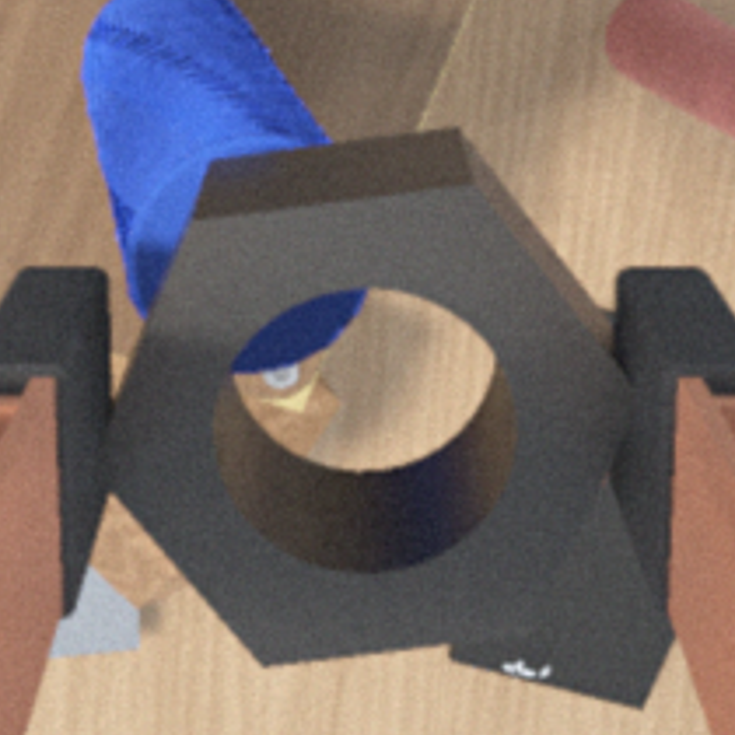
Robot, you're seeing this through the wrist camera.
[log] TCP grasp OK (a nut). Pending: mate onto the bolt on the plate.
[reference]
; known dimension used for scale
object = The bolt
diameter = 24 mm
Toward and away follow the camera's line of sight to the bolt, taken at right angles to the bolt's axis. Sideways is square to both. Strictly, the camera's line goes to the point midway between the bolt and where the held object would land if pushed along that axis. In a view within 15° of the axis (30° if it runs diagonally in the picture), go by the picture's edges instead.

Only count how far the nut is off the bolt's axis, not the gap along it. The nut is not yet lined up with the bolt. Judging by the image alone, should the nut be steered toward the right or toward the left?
Toward the left
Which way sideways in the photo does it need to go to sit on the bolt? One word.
left
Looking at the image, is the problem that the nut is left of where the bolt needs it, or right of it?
It's right of it.
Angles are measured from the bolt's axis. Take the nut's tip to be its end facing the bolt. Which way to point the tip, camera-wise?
Toward the camera.
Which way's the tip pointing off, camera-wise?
Away from the camera.
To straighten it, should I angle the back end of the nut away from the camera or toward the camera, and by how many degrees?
Away from the camera, 6 degrees
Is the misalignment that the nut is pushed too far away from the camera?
Yes
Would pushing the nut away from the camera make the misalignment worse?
Yes
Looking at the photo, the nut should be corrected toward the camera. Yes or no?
Yes
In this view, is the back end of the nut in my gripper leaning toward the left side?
Yes
